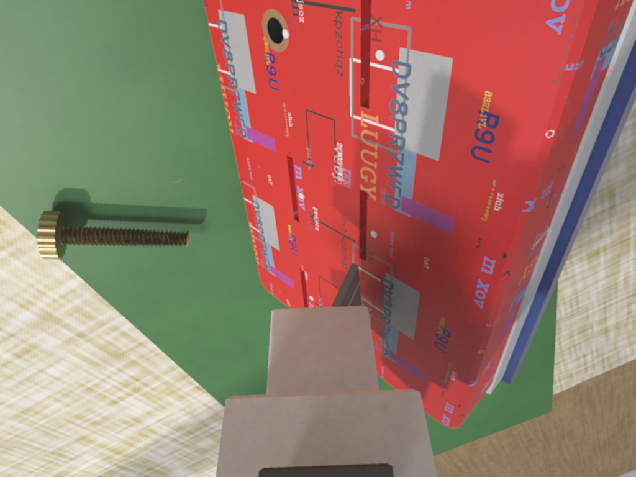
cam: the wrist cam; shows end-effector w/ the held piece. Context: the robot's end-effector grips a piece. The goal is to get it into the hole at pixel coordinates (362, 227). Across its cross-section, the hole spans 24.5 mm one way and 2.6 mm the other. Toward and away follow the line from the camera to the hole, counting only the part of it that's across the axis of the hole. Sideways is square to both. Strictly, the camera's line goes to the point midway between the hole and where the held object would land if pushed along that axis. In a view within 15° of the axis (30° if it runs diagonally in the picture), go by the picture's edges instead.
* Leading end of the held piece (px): [357, 285]
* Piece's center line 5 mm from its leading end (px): [350, 299]
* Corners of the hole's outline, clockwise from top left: [359, 189], [367, 192], [365, 261], [359, 257]
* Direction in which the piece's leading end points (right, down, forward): [0.41, -0.76, 0.51]
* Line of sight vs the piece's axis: 63°
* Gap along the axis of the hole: 4.8 mm
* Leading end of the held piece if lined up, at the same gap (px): [351, 235]
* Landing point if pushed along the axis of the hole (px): [367, 277]
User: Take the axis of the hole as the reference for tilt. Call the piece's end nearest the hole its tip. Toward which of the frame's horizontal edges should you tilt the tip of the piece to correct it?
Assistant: Toward the bottom edge
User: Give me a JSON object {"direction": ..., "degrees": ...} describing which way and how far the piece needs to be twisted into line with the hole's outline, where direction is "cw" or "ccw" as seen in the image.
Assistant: {"direction": "ccw", "degrees": 5}
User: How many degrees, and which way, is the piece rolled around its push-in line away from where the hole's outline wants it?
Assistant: 5° clockwise.
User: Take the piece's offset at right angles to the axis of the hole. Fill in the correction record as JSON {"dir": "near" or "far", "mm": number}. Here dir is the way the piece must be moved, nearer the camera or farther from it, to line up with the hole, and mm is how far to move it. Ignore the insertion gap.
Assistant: {"dir": "near", "mm": 13.8}
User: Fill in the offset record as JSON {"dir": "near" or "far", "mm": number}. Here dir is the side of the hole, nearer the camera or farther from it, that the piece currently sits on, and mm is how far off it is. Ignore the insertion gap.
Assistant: {"dir": "far", "mm": 13.8}
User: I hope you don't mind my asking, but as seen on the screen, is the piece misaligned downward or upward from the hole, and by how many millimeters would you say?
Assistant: Downward, 12.2 mm
